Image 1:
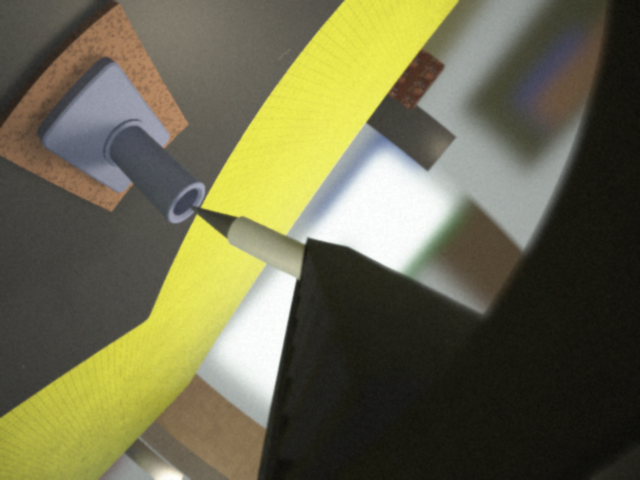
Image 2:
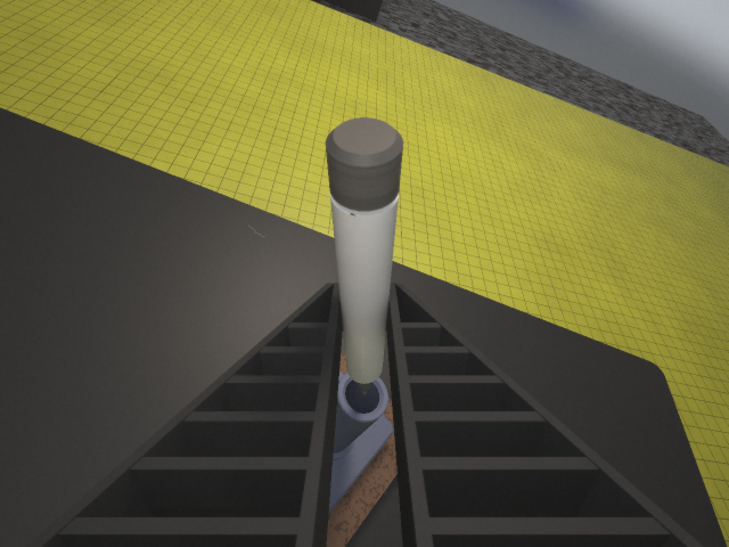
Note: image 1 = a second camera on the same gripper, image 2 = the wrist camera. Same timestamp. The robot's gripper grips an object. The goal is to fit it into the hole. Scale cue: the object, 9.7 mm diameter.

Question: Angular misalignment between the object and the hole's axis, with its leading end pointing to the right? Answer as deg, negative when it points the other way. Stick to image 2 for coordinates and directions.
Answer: 19
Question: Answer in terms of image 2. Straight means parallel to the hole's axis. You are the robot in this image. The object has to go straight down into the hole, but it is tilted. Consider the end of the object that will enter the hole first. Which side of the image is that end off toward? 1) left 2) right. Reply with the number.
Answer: 2
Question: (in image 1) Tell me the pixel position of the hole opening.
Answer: (187, 204)
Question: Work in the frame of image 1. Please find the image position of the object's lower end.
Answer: (190, 206)
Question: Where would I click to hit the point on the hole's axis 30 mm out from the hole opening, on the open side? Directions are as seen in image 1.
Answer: (251, 261)
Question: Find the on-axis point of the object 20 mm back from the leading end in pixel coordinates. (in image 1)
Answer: (235, 229)
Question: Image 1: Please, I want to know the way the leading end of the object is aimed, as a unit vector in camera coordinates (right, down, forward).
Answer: [-0.89, -0.40, 0.24]
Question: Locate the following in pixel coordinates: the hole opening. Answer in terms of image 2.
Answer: (363, 393)
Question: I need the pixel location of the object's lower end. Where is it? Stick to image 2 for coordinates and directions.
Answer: (364, 393)
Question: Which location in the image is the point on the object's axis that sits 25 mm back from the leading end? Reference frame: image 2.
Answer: (364, 360)
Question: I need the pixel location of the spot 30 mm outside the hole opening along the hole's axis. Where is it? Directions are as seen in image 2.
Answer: (400, 352)
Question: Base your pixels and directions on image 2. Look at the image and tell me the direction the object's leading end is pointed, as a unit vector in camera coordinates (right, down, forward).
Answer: [0.00, 0.60, 0.80]
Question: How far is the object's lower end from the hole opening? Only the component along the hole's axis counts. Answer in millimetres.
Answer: 2 mm
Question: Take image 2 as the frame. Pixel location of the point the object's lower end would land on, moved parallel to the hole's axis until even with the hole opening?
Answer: (362, 395)
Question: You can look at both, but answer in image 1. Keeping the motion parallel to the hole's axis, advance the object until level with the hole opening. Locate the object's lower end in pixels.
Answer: (187, 203)
